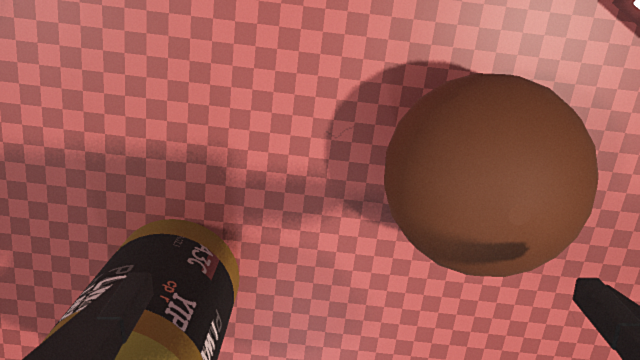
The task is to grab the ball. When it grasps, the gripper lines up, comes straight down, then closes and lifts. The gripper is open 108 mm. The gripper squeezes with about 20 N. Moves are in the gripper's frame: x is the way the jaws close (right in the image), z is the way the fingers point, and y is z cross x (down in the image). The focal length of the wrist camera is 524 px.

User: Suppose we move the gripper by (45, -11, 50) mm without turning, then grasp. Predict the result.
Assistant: It's held firmly, and lifts cleanly.
